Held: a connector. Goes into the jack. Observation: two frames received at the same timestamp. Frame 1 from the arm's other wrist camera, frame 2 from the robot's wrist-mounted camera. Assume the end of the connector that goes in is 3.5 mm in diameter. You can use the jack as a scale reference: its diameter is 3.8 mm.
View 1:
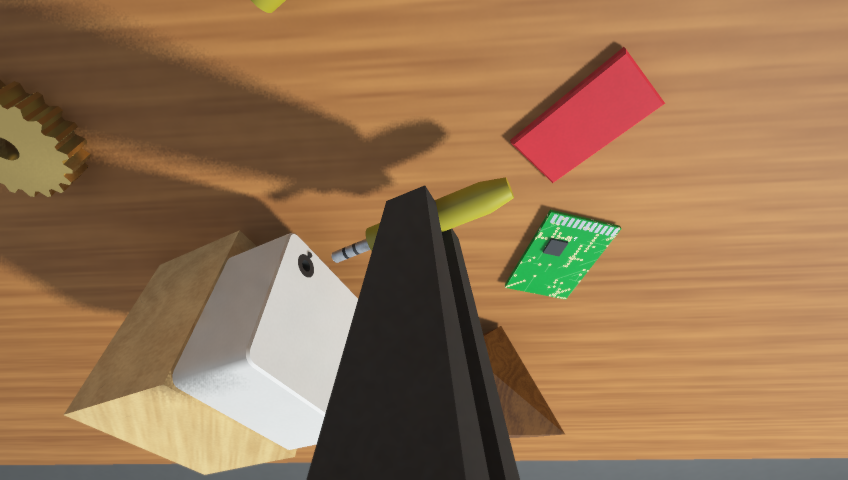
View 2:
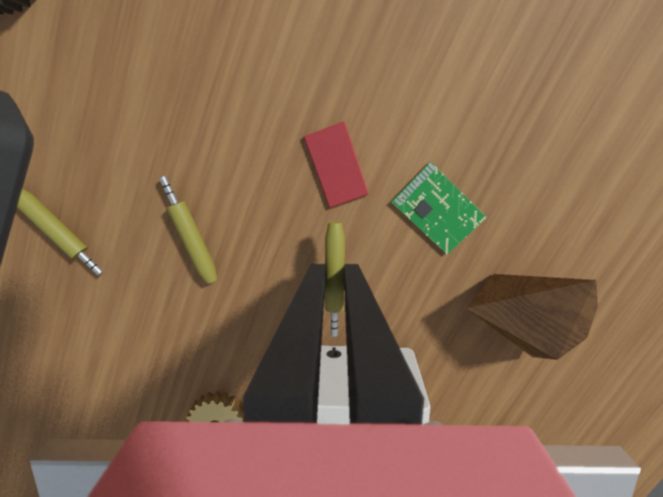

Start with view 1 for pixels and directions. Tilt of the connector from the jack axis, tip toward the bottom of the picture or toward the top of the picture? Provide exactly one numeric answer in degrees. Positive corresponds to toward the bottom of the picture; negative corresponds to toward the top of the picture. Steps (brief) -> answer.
Tip at (333, 257)
50 mm back along its center line: (490, 195)
If it were straight, that would be at (491, 199)
The difference has a component of 3.9 px toward the top of the picture
At about 3.8 px/mm, that's 3.9 / 3.8 = 1.0 mm
Its rear end leans asin(1.0 / 50) = 1° that way, so its tip points toward the bottom of the picture
So: 1

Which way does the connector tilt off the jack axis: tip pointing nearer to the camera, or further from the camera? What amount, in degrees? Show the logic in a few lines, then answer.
If it were straight, the connector would be seen about 59° from end-on
It's seen about 61° from end-on
Its rear end leans 61 - 59 = 2° further from the camera, so its tip points nearer to the camera
So: 2° nearer
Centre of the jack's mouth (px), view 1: (306, 265)
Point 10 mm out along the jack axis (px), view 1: (332, 255)
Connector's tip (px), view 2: (334, 335)
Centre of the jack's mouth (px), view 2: (333, 353)
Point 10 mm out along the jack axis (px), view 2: (334, 335)
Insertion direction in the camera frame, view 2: [-0.01, 0.96, 0.29]
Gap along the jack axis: 10.6 mm
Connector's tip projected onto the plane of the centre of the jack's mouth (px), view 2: (334, 355)
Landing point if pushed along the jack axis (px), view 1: (305, 268)

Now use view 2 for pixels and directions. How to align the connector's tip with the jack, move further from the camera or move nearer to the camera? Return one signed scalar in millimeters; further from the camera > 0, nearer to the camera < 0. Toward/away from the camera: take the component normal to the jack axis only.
1.0

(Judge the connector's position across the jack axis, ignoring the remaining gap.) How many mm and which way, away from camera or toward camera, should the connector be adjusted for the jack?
1.0 mm away from the camera.
